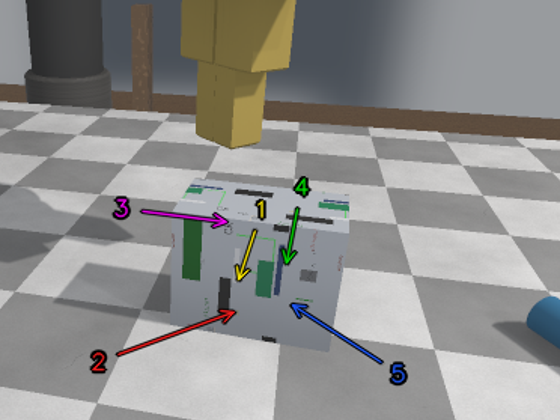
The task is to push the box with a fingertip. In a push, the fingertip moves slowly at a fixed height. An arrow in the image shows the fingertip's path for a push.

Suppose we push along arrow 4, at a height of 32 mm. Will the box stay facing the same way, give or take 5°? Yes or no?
No
